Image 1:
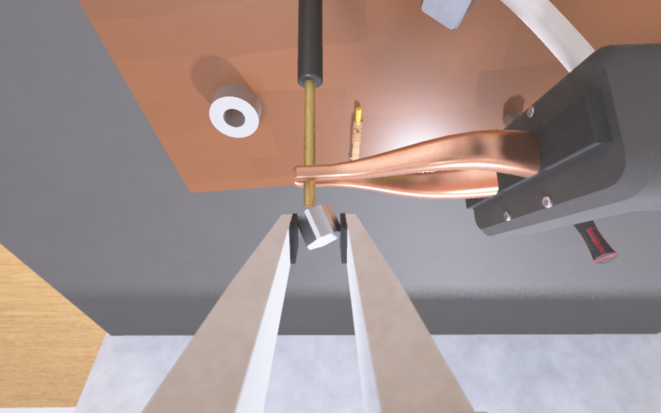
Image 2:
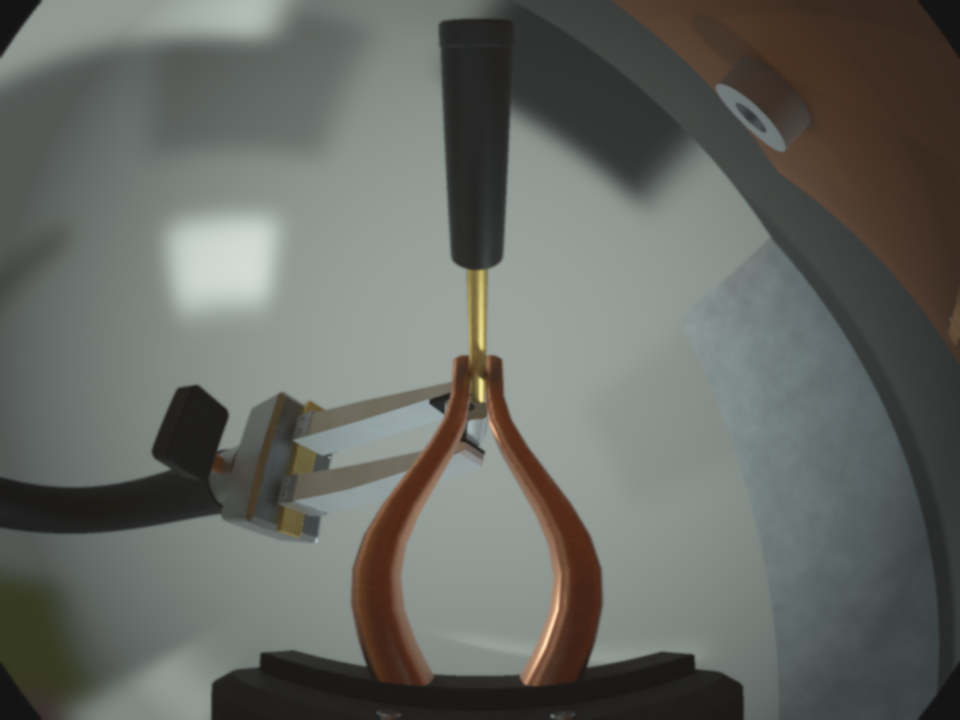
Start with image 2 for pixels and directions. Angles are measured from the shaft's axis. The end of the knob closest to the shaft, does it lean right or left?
It leans right.

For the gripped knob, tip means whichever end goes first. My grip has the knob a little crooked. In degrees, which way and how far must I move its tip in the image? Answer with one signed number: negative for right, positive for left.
7°

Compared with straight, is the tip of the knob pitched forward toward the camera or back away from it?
The tip is pitched back away from the camera.

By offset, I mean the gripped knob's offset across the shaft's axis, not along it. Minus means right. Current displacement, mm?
4 mm

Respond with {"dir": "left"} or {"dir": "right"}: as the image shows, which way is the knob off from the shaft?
{"dir": "left"}

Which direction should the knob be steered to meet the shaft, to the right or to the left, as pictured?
It should be steered to the right.

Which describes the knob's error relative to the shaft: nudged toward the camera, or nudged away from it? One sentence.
It's nudged toward the camera.

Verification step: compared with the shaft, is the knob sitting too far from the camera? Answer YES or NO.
NO
